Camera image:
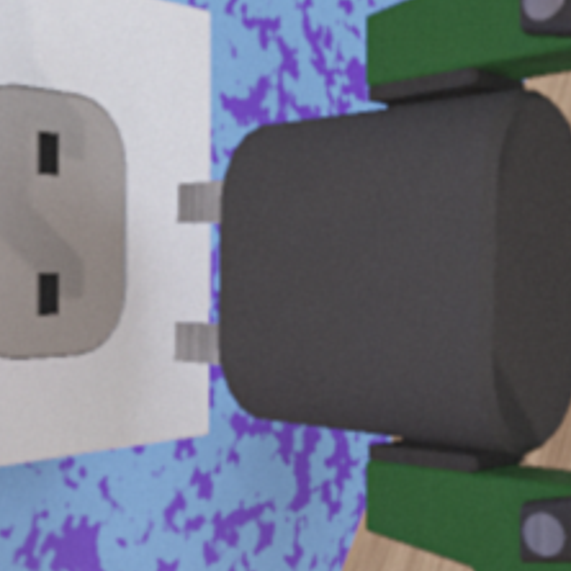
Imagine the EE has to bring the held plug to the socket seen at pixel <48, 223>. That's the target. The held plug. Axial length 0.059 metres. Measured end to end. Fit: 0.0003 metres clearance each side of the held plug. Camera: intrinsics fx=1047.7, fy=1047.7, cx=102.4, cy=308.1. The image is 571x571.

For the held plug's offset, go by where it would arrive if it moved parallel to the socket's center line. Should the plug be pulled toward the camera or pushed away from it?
pulled
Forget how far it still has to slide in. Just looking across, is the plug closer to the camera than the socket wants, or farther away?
farther away
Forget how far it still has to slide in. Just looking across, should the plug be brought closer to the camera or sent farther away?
closer
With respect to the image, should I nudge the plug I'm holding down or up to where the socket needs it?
up
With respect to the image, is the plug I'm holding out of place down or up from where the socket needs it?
down
